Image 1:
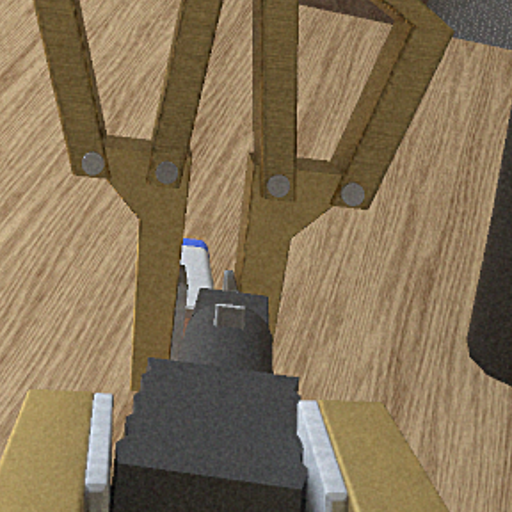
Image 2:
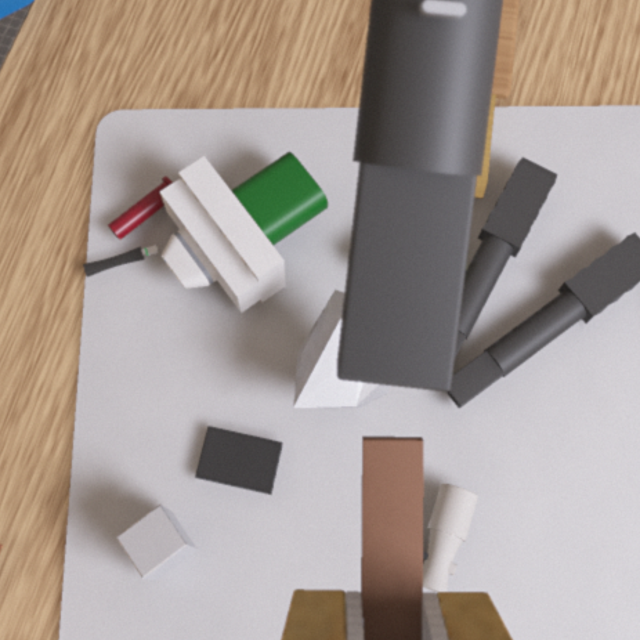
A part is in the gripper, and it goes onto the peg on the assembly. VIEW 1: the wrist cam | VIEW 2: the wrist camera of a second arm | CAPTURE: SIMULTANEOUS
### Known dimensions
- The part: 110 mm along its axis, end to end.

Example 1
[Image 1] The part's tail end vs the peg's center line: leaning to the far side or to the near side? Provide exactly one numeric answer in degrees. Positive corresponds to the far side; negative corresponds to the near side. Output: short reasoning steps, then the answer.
If it were straight, the part would be seen about 18° from end-on
It's seen about 11° from end-on
Its tail end leans 18 - 11 = 7° to the near side, so its leading end points to the far side
So: -7

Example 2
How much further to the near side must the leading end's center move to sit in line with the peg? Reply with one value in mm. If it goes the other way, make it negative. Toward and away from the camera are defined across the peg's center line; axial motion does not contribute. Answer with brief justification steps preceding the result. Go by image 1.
Image 1: leading end at (232, 310), peg at (201, 436)
Image 2: leading end at (391, 379), peg at (392, 438)
Let g be the gap along the axis, d the offset away from image 1's camera, and s the offset to the right in image 1
s ≈ 8.9 mm
In image 1 it looks -20.2 mm out along the axis: 0.39 g + 0.92 d - 0.04 s = -20.2
In image 2 it looks 6.4 mm out along the axis: 0.98 g + 0.19 d - 0.06 s = 6.4
Solving: g = 12.3 mm, d = -26.8 mm
So: -26.8

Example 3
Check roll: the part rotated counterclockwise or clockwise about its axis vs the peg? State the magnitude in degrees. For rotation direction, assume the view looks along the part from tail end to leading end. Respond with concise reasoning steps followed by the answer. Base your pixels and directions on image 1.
Across its leading end, its midline runs from (197, 305) to (267, 314)
Matched to the peg, that would run from (197, 305) to (267, 315)
So it's rolled about 1° counterclockwise
So: counterclockwise, 1 degree

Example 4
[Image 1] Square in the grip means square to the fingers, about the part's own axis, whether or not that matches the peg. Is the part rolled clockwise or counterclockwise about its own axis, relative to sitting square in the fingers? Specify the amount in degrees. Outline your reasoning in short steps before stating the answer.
Across its leading end, its midline runs from (197, 305) to (267, 314)
Square in the fingers, that would run from (197, 308) to (267, 312)
So it's rolled about 4° clockwise
So: clockwise, 4 degrees

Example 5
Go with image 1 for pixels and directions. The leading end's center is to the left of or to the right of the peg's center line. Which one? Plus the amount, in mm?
right, 8.9 mm

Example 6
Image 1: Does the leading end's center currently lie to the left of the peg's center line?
no
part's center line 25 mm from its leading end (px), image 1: (228, 341)
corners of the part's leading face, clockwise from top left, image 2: (335, 365), (443, 377), (451, 393), (336, 380)
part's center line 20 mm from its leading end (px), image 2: (413, 199)
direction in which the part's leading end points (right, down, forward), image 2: [-0.11, 0.99, 0.08]
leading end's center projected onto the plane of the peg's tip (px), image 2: (390, 490)
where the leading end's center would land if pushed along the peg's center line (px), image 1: (227, 289)

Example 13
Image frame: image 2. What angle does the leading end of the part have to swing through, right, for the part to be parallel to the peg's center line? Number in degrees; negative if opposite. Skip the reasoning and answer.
6
